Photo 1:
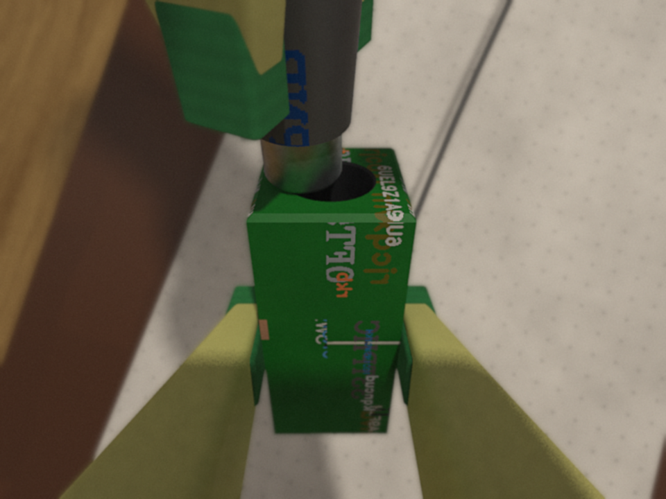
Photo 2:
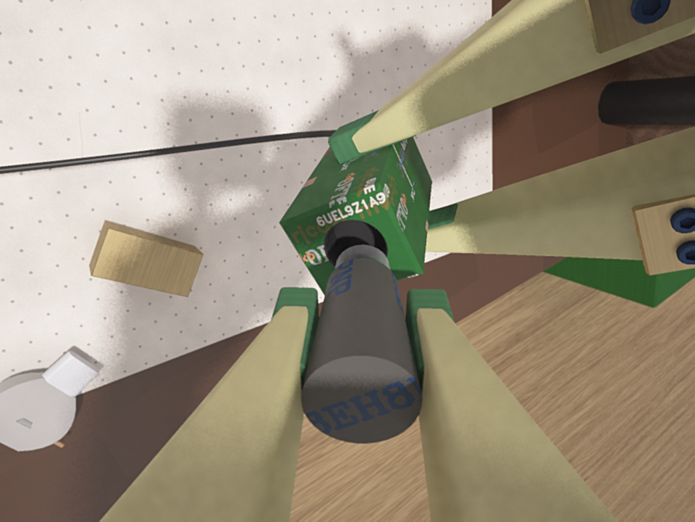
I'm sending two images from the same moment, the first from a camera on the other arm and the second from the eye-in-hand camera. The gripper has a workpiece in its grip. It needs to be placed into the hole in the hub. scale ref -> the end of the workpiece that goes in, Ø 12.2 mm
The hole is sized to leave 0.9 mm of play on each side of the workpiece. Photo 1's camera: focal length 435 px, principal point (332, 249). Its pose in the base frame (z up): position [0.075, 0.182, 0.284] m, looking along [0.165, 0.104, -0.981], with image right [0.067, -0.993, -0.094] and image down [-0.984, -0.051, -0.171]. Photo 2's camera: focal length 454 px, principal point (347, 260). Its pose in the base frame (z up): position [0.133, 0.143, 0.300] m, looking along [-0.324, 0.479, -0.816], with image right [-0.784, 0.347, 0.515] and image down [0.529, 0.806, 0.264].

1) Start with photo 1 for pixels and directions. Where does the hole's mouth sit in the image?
(330, 179)

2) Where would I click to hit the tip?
(303, 170)

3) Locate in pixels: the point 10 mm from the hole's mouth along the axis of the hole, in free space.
(330, 117)

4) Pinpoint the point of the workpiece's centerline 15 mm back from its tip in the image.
(297, 76)

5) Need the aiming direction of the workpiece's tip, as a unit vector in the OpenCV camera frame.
[0.00, 0.70, 0.72]

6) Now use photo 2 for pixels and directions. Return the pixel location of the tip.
(362, 267)

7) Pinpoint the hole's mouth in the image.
(355, 248)

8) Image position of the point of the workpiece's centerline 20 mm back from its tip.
(362, 321)

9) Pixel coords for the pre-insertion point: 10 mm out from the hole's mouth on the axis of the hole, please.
(346, 273)

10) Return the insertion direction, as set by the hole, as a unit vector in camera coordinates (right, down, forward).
[0.19, -0.54, 0.82]

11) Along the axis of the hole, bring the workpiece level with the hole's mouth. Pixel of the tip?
(363, 263)

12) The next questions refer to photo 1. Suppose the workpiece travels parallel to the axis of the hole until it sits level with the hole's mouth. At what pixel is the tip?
(303, 179)

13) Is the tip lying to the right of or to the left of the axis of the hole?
Left

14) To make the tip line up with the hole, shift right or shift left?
Right

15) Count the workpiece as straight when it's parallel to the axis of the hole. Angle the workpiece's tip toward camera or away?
toward

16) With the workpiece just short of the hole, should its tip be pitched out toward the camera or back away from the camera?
Out toward the camera

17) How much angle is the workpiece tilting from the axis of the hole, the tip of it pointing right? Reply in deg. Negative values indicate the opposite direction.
1

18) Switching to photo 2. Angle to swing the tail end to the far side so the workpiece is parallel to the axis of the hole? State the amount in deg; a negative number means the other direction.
6

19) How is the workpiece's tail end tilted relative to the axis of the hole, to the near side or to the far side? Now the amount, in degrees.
6° to the near side
